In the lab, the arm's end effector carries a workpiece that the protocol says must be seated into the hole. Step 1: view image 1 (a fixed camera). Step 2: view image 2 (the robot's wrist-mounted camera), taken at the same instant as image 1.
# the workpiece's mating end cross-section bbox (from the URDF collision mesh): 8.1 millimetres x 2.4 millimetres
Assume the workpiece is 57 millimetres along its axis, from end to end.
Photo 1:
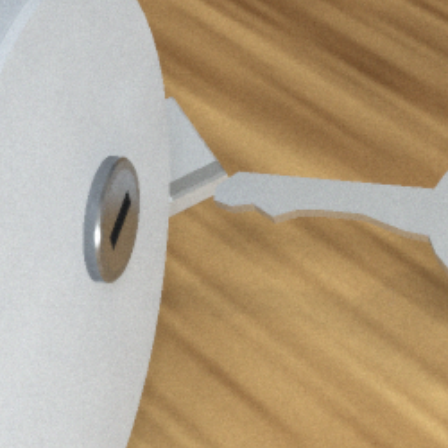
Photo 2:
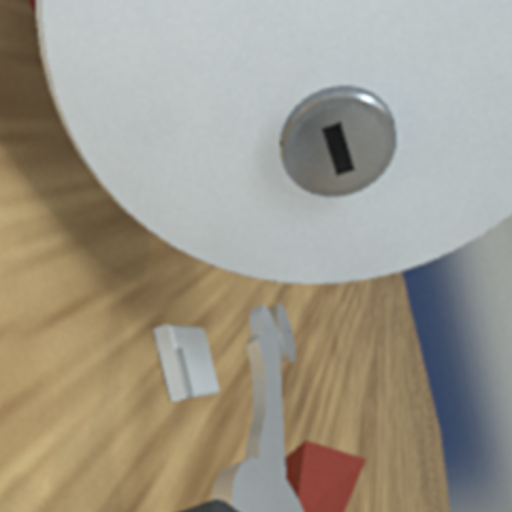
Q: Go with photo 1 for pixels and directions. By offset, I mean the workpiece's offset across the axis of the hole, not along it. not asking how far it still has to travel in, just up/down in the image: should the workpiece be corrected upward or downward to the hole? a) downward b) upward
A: a

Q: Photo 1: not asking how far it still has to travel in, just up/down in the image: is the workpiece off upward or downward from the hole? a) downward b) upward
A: b

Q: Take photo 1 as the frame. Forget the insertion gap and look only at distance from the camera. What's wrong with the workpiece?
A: Too far from the camera.

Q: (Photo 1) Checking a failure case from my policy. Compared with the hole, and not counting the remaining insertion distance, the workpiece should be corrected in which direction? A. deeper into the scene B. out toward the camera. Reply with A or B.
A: B

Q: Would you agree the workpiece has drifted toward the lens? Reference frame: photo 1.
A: No
